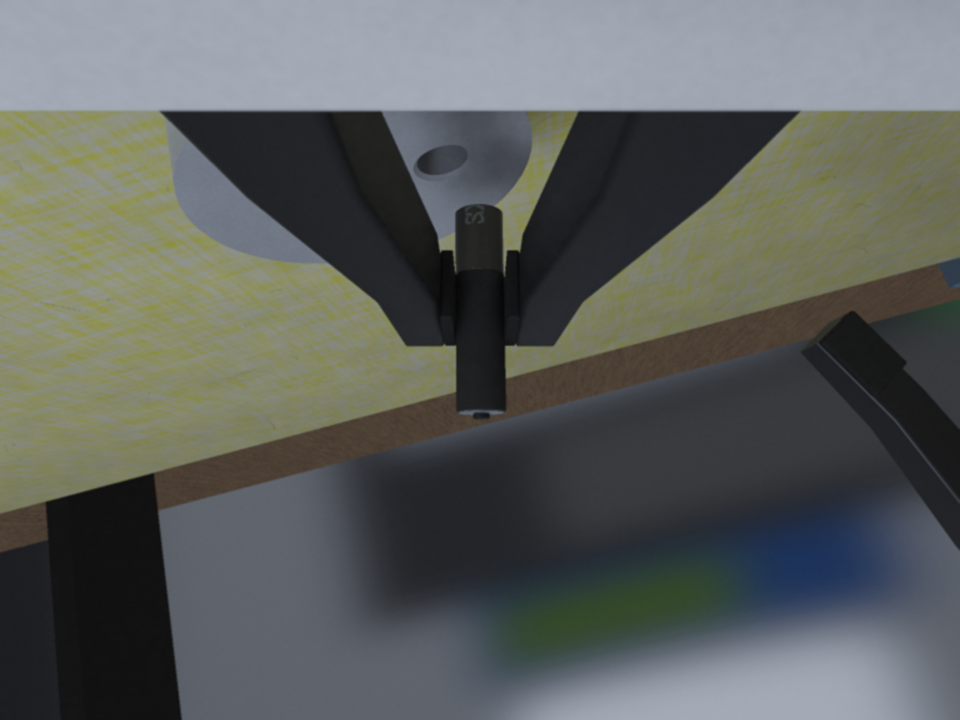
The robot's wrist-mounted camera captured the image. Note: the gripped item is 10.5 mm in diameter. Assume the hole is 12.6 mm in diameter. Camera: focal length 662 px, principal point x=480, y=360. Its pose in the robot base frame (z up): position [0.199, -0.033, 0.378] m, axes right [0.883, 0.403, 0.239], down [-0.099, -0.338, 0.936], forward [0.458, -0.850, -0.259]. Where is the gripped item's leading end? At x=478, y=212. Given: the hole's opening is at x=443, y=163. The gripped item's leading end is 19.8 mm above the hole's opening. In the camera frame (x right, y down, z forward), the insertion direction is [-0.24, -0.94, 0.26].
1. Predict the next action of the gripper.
Swing the gripped item's rear end 14° to the right and 5° toward the viewer, pivoting on its leading end. Move the gripped item 5.0 mm to the left and 9.5 mm away from the viewer. Then push it straight in.
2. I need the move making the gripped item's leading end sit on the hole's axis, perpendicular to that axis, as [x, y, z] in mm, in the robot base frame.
[0.5, -10.7, 0.0]
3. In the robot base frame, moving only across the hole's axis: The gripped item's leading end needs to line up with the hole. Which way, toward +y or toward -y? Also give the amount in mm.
-y, 10.7 mm
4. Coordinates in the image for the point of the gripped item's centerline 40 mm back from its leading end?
x=481, y=393
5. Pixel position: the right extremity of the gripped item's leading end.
x=501, y=211
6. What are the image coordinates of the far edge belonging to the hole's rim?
x=447, y=177
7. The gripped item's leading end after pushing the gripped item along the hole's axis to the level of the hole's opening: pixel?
x=458, y=136
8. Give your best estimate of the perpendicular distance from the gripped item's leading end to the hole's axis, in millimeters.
10.7 mm
